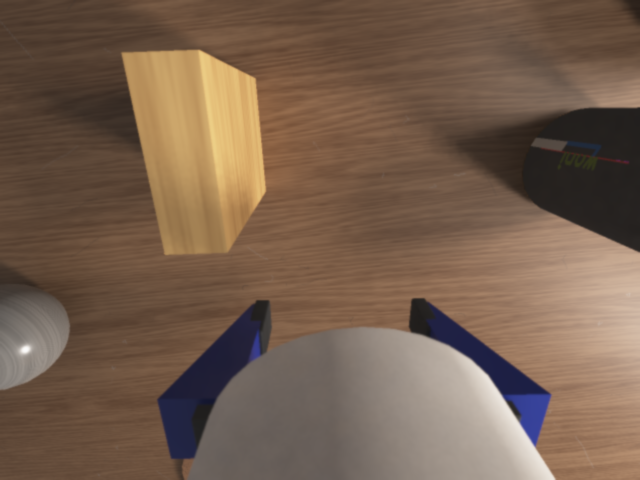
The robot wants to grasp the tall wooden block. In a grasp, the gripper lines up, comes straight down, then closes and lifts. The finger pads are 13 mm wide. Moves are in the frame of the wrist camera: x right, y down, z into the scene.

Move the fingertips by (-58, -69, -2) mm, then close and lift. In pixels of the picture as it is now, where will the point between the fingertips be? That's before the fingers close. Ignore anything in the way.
(214, 163)

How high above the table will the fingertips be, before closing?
64 mm

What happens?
It's held firmly, and lifts cleanly.

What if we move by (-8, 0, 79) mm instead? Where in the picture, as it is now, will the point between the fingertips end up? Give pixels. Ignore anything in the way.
(322, 288)

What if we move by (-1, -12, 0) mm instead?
(338, 287)

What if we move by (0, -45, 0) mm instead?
(340, 217)

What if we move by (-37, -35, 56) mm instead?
(275, 238)
